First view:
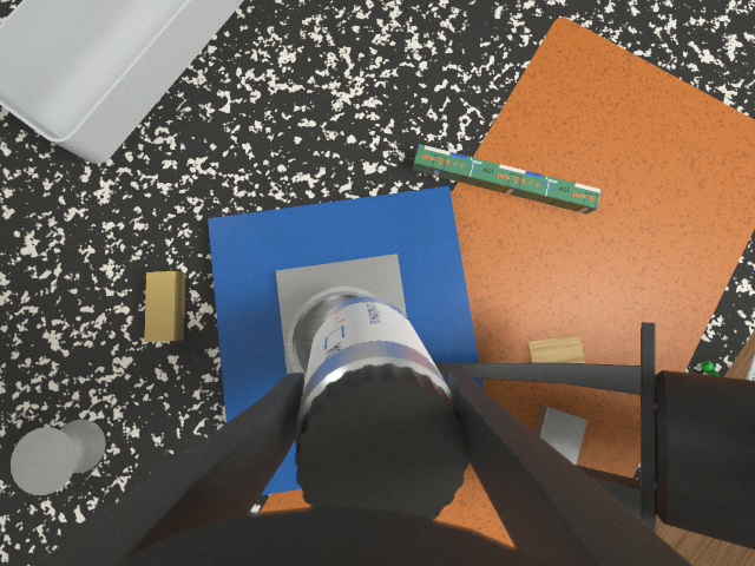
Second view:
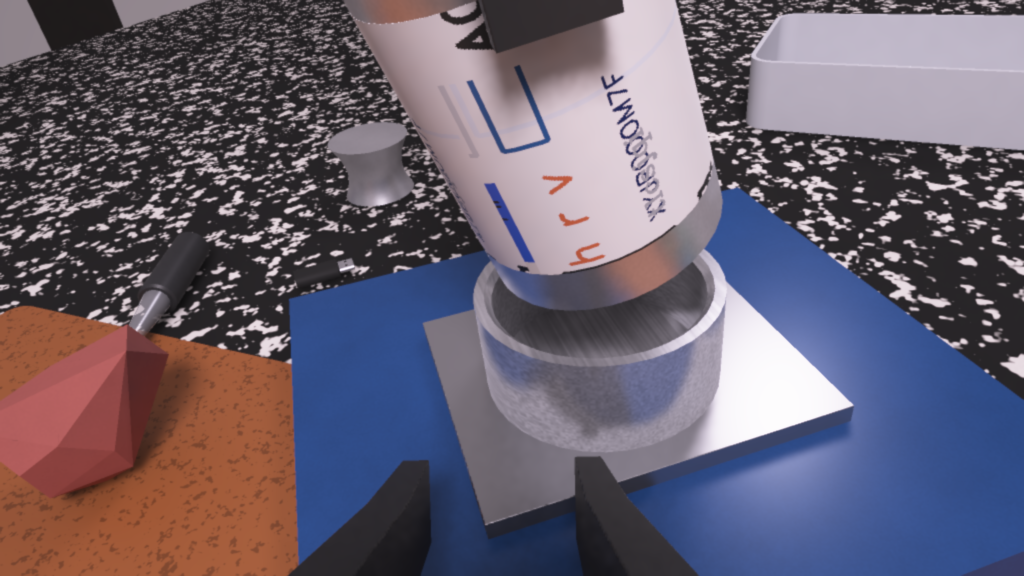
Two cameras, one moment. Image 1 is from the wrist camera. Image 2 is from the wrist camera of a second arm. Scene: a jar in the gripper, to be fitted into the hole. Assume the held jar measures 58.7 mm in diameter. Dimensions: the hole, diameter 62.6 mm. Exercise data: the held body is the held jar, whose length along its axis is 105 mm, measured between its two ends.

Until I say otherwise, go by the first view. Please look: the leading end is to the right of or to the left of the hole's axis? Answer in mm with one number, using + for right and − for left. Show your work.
Leading end at [364, 345], hole at [344, 342]
Gap along the axis ≈ 26.6 mm
Pushed straight in, it lands at [366, 342]
Its miss has a component of 22.1 px right
Scale that way ≈ 1.56 px/mm
Offset = 22.1 / 1.56 = 14.2 mm
So: 14.2
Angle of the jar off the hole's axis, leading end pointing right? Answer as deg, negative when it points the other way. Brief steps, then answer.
Leading end at [364, 345]
50 mm back along its center line: [371, 384]
If it were straight, that would be at [359, 352]
The difference has a component of 11.2 px right
At about 2.21 px/mm, that's 11.2 / 2.21 = 5.1 mm
Its back end leans asin(5.1 / 50) = 6° that way, so its leading end points left
So: -6
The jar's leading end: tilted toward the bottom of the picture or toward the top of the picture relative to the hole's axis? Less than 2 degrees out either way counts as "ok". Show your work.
Leading end at [364, 345]
50 mm back along its center line: [371, 384]
If it were straight, that would be at [359, 352]
The difference has a component of 32.5 px toward the bottom of the picture
At about 2.26 px/mm, that's 32.5 / 2.26 = 14.4 mm
Its back end leans asin(14.4 / 50) = 17° that way, so its leading end points toward the top of the picture
So: up
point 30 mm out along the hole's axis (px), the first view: [339, 345]
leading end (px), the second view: [605, 227]
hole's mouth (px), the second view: [596, 283]
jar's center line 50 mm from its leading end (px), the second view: [535, 52]
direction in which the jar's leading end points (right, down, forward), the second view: [0.37, 0.68, 0.64]
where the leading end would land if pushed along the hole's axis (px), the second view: [608, 311]
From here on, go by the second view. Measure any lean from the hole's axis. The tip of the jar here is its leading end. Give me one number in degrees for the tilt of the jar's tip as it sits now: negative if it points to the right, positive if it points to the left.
-15°
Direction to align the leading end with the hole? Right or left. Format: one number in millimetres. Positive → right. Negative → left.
-3.0
